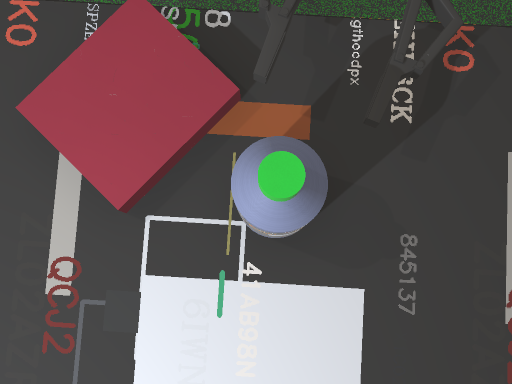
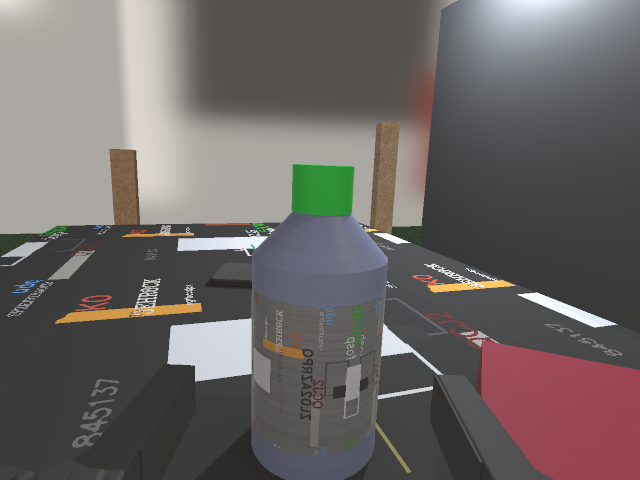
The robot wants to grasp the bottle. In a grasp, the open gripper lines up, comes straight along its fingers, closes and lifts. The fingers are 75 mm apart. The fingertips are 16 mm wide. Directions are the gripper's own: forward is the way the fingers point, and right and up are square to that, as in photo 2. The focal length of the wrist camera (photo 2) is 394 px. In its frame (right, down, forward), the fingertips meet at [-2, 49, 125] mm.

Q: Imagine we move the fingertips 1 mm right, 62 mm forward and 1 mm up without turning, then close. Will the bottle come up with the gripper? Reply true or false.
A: true
